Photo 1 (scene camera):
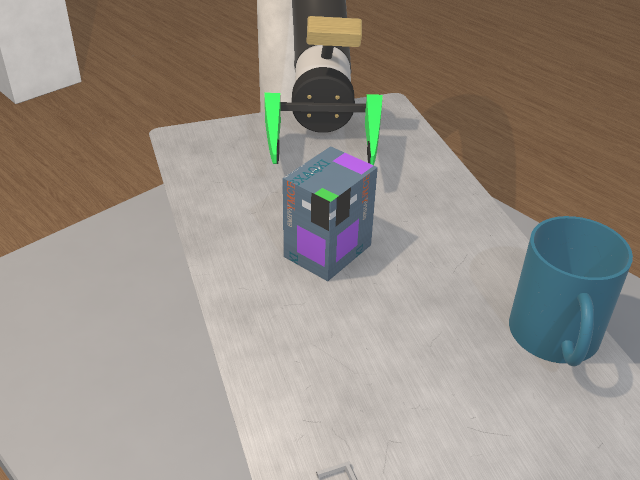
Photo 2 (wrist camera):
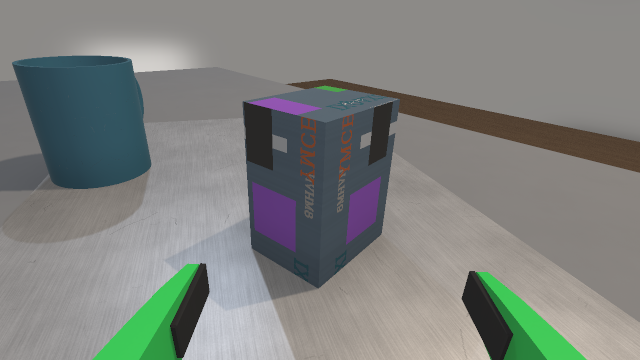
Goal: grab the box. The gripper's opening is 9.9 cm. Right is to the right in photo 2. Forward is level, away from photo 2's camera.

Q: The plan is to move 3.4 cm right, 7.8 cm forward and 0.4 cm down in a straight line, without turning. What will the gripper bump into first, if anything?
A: The box
